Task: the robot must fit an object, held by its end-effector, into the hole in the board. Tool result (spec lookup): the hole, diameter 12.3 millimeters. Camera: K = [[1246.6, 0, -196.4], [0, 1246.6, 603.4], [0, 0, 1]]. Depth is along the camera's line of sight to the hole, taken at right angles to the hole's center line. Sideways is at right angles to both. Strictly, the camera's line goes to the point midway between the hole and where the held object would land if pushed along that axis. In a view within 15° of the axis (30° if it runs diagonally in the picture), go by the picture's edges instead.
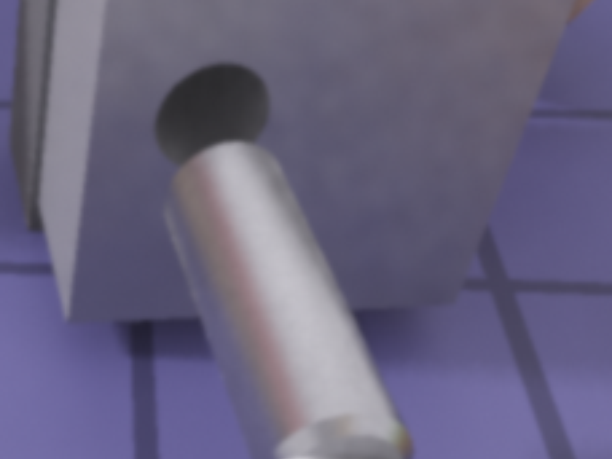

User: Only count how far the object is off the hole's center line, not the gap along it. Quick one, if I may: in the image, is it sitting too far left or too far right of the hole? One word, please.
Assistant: left
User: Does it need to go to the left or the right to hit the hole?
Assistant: right
